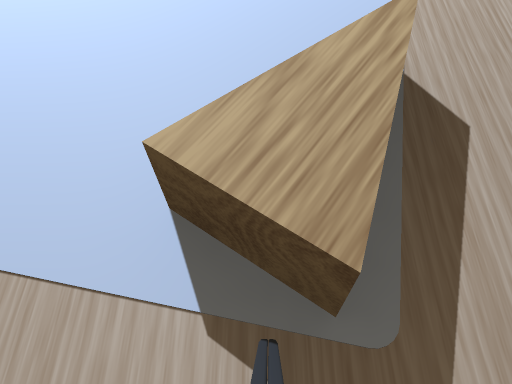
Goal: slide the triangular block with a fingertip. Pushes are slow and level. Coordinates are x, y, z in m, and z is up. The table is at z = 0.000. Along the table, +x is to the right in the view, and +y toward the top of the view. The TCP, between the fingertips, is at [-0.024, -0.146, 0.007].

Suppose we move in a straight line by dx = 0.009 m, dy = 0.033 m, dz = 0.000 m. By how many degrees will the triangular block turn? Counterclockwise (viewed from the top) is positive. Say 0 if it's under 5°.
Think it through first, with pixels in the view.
The push goes from [268, 344] to [293, 235].
In the view, it goes mostly up.
The center of mass is at [311, 147]. Projected to the push's height, it's at [307, 168].
The push's line passes through the center of mass.
Pushing up, through the center of mass, slides it with almost no turn.
Answer: 0

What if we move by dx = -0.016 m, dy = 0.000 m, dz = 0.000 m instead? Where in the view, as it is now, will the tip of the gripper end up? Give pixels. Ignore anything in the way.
[211, 345]
